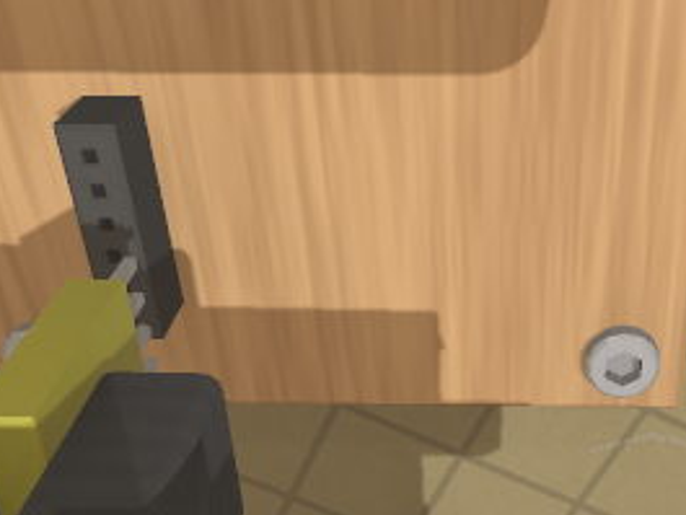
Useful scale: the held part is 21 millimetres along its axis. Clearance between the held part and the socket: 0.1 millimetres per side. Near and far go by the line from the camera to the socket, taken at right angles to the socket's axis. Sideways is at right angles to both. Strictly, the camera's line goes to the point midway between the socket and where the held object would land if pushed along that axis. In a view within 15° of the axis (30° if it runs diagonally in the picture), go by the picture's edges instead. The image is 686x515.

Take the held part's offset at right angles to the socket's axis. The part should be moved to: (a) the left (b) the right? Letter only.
a
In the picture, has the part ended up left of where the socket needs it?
No
